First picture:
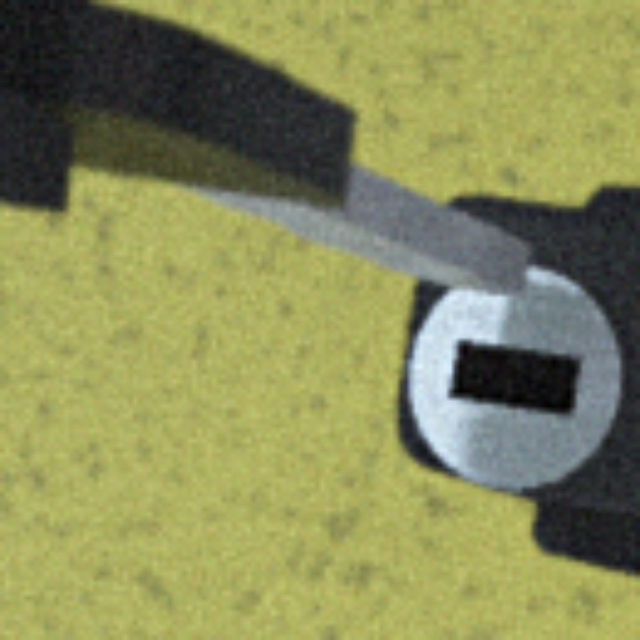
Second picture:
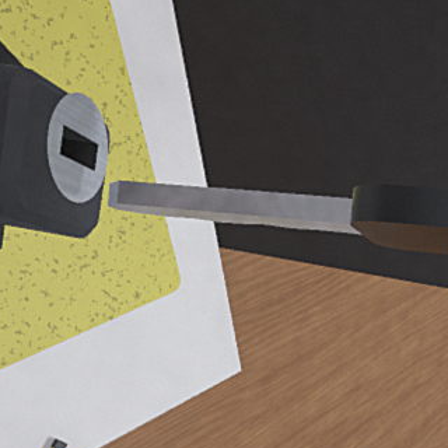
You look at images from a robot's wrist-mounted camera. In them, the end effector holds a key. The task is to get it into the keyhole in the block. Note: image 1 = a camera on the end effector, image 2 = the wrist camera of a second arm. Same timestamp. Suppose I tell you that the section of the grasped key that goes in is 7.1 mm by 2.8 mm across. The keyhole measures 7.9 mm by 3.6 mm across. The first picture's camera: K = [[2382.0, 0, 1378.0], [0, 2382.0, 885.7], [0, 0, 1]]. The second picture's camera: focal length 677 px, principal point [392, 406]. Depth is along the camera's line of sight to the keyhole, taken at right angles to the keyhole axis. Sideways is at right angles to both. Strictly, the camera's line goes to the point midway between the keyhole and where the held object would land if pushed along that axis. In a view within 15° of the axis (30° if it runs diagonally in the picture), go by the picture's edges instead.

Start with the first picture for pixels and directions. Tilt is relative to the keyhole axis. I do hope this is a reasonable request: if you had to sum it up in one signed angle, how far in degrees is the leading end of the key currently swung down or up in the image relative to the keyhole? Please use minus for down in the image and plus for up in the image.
+2°
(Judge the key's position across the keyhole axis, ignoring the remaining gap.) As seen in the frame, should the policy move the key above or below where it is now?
Below
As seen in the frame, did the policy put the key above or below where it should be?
Above
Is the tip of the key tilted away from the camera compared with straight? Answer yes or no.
yes
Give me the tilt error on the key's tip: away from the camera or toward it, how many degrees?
Away from the camera, 6°
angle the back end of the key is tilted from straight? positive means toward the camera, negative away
+6°
